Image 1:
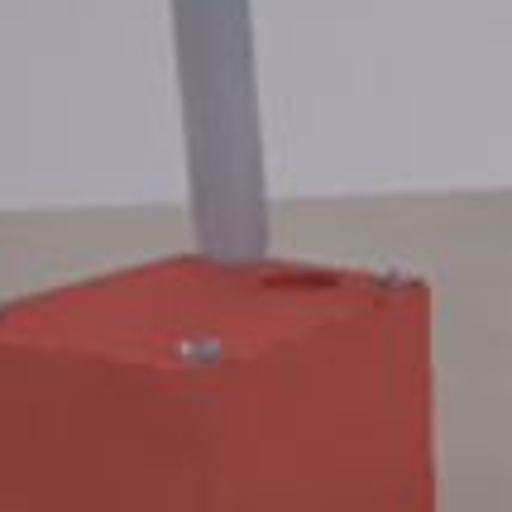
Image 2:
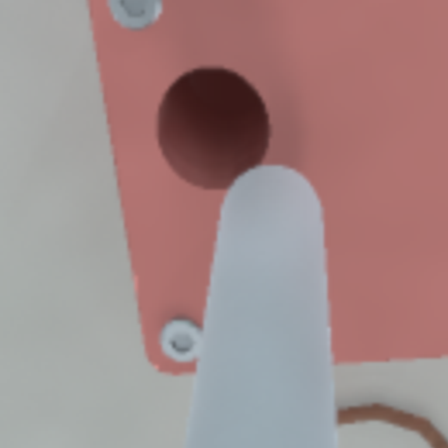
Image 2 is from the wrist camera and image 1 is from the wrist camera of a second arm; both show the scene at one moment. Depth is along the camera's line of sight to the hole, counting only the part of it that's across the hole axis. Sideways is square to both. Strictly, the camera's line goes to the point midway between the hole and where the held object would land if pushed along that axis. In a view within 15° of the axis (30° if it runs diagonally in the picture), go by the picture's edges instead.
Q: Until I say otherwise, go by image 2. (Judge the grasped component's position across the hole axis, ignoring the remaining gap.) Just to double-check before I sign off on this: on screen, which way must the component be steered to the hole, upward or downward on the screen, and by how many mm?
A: Upward, 7.7 mm
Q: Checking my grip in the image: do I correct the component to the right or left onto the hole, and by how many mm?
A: Left, 7.0 mm
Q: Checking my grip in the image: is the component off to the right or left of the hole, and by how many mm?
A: Right, 7.0 mm
